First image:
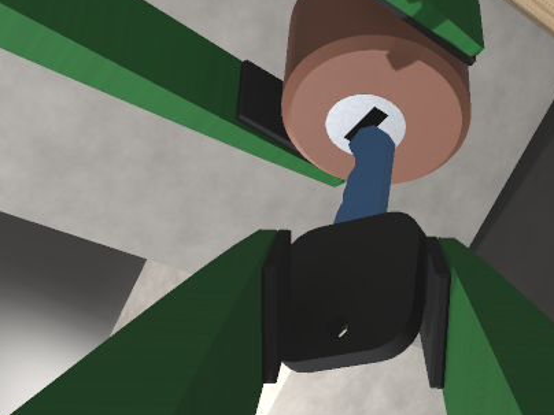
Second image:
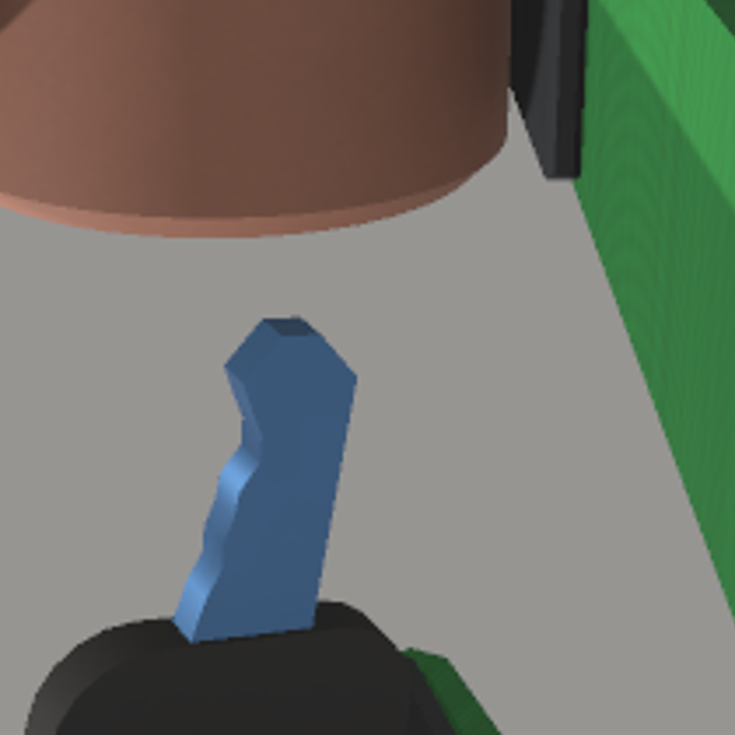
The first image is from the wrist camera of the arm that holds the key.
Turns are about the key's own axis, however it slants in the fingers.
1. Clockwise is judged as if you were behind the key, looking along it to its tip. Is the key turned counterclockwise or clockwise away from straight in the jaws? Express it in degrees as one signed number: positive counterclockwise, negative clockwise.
29

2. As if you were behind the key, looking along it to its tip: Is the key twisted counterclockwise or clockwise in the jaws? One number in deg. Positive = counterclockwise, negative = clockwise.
29

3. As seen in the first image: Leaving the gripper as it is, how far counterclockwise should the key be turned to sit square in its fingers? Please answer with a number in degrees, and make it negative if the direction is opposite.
-29

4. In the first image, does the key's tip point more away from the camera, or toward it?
Away
